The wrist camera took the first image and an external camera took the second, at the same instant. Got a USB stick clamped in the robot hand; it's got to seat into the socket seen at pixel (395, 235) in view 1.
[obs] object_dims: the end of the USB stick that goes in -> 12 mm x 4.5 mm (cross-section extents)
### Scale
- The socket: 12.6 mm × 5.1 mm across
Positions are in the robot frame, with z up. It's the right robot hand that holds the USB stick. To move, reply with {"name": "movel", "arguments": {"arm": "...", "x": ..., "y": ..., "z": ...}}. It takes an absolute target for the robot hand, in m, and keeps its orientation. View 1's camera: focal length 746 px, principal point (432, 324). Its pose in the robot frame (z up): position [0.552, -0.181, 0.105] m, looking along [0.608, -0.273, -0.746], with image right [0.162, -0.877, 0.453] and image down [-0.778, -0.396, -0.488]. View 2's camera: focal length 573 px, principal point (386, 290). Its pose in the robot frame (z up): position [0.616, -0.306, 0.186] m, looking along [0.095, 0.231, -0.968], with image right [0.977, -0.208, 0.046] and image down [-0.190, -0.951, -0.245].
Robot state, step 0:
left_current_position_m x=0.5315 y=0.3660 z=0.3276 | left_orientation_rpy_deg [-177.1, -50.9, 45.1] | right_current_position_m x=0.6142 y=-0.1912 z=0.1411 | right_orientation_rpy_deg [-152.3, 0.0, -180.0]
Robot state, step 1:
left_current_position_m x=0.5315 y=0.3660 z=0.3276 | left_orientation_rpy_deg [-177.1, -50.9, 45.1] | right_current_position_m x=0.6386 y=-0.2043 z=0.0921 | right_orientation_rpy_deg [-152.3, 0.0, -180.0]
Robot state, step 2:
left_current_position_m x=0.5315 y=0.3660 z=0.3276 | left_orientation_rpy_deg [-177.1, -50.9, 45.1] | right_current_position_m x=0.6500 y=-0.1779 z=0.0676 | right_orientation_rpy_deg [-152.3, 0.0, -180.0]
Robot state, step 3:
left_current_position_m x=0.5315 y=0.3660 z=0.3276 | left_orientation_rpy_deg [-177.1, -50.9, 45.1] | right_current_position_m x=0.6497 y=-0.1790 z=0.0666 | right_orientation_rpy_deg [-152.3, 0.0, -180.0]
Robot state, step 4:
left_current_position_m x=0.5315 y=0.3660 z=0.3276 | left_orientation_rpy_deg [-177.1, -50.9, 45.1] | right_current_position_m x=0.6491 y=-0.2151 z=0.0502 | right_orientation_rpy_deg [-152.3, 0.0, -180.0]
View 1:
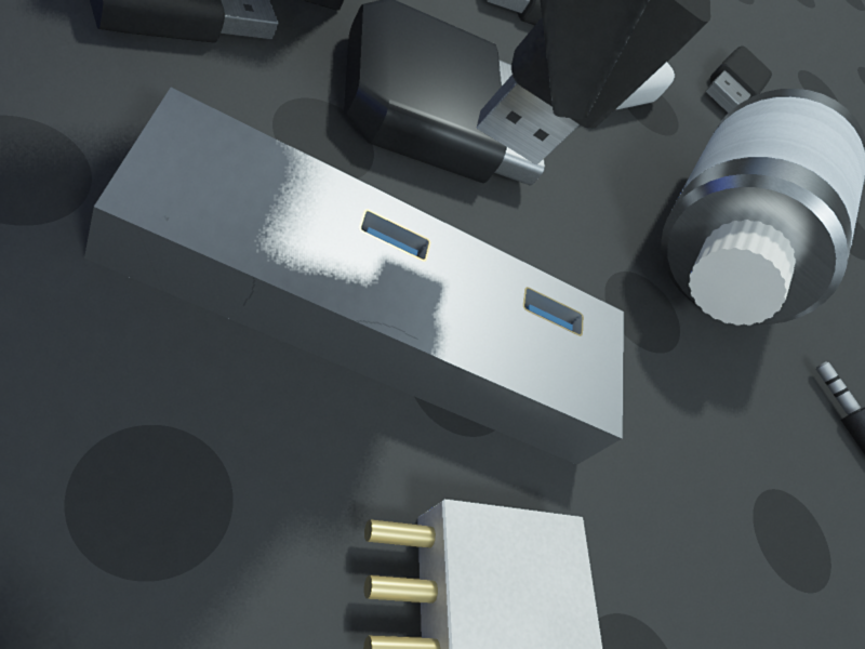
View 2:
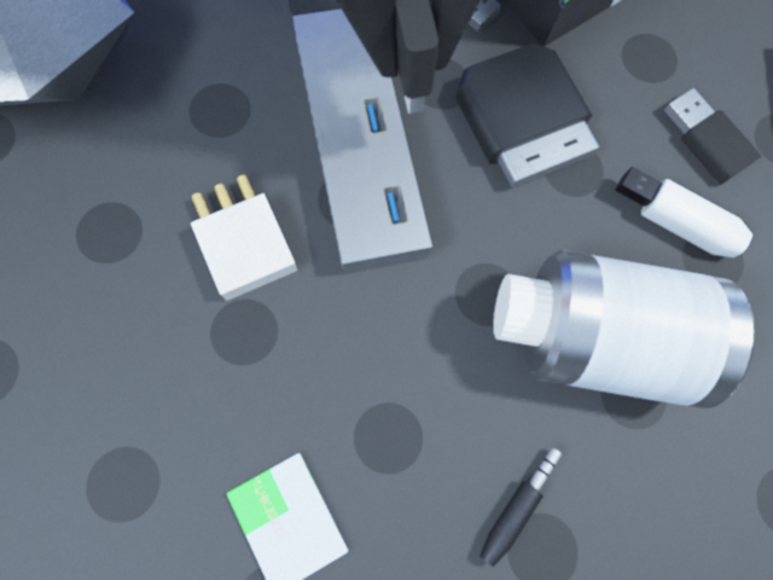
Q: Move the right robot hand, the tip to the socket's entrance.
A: {"name": "movel", "arguments": {"arm": "right", "x": 0.6404, "y": -0.2070, "z": 0.0278}}
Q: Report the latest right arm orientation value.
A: [-152.3, 0.0, -180.0]
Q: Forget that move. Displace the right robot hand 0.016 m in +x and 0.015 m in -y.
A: {"name": "movel", "arguments": {"arm": "right", "x": 0.6651, "y": -0.2301, "z": 0.0502}}
